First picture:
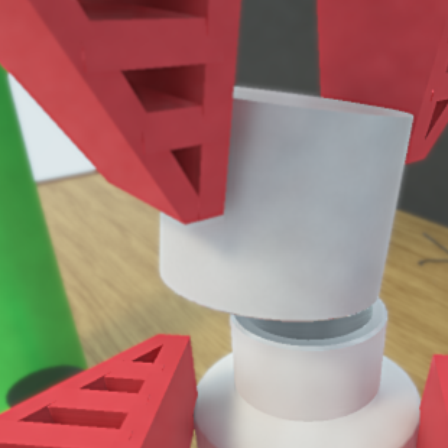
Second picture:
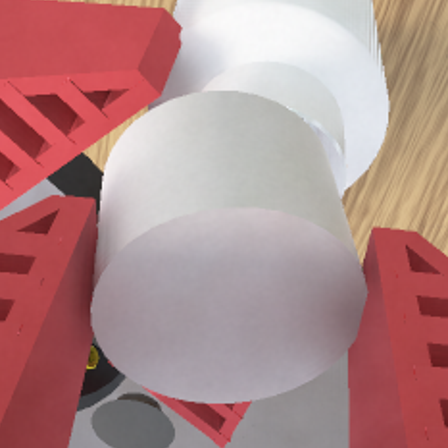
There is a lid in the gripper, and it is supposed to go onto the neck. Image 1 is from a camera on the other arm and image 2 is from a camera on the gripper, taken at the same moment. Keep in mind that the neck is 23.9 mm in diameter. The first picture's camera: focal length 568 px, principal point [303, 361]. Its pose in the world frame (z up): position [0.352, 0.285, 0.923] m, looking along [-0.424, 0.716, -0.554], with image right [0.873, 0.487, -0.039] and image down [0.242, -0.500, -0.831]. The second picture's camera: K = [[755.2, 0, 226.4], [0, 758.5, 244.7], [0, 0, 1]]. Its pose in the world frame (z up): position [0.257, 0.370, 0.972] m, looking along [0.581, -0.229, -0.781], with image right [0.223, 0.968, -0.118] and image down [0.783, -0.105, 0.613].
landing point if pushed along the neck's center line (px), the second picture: [221, 166]
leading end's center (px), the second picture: [217, 191]
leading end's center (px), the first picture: [271, 278]
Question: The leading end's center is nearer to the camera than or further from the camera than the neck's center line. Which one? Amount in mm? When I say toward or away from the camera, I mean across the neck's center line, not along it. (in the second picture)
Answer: nearer, 1.6 mm
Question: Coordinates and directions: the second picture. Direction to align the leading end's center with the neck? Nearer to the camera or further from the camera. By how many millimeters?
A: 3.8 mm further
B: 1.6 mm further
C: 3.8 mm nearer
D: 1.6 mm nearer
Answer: B
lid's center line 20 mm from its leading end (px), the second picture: [228, 295]
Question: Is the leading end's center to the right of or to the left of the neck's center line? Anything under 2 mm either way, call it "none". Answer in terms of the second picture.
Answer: left
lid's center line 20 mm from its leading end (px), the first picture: [286, 127]
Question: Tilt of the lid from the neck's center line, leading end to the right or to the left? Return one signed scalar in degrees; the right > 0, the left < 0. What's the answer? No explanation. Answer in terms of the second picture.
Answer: -9
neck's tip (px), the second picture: [262, 180]
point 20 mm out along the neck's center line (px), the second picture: [255, 274]
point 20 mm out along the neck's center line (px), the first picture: [311, 173]
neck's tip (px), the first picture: [308, 306]
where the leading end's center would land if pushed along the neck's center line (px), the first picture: [272, 315]
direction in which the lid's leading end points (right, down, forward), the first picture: [-0.12, 0.88, 0.45]
